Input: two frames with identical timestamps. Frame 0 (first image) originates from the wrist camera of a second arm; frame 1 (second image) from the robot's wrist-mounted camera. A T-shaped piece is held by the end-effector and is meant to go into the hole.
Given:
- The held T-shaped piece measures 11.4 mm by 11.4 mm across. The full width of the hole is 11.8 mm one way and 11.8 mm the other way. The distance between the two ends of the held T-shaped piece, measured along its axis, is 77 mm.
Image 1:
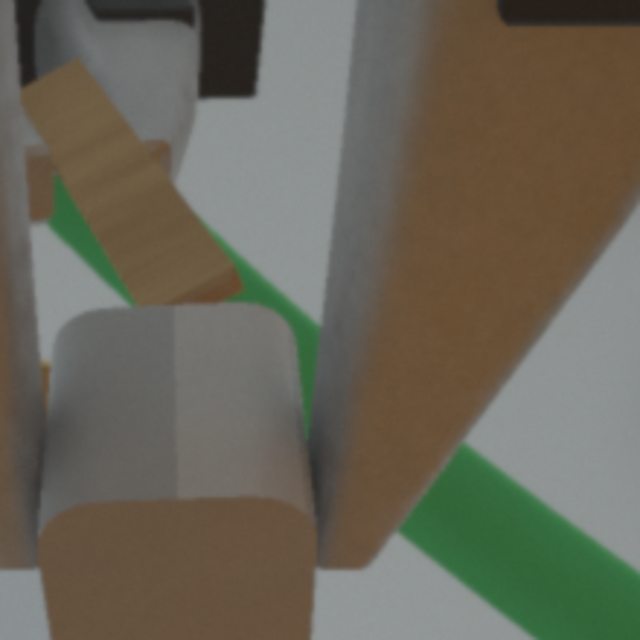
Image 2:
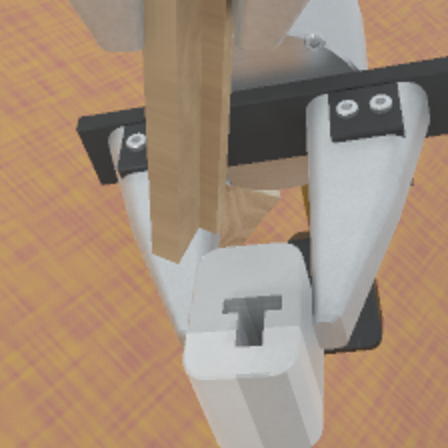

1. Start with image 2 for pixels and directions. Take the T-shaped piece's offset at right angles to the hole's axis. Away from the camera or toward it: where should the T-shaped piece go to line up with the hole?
Away from it

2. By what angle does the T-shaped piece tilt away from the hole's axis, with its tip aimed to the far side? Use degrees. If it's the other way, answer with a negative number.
13

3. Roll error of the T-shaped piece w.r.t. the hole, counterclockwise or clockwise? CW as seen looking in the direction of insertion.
Clockwise

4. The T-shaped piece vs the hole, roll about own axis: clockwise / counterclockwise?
Clockwise

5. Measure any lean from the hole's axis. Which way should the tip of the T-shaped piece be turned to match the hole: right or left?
Right

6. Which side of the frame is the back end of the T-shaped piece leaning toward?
Right
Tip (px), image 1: (209, 334)
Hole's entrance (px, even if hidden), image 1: (162, 476)
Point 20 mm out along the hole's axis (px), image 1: (161, 354)
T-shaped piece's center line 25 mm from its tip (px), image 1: (150, 245)
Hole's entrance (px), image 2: (250, 321)
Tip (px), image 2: (180, 236)
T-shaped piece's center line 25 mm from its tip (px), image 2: (179, 140)
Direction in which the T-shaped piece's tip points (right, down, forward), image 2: [-0.01, 0.67, 0.74]
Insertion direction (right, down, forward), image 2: [0.25, 0.75, 0.61]
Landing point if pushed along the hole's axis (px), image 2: (221, 340)
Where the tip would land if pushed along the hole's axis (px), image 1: (217, 506)

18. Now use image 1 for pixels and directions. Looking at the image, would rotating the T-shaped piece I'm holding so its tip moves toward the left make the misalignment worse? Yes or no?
No
